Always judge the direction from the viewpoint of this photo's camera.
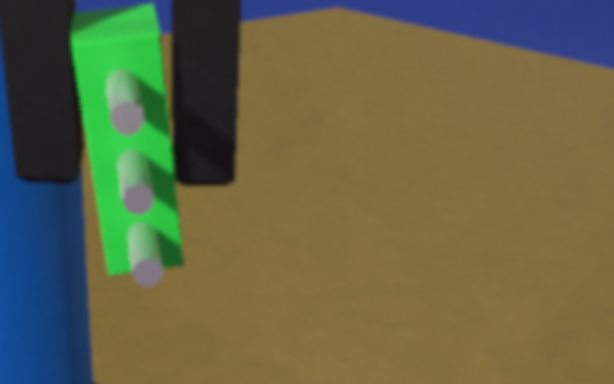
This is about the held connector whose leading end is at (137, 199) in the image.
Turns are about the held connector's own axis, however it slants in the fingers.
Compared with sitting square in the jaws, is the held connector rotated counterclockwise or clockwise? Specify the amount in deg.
Counterclockwise, 6°
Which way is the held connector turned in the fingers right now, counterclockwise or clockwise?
Counterclockwise
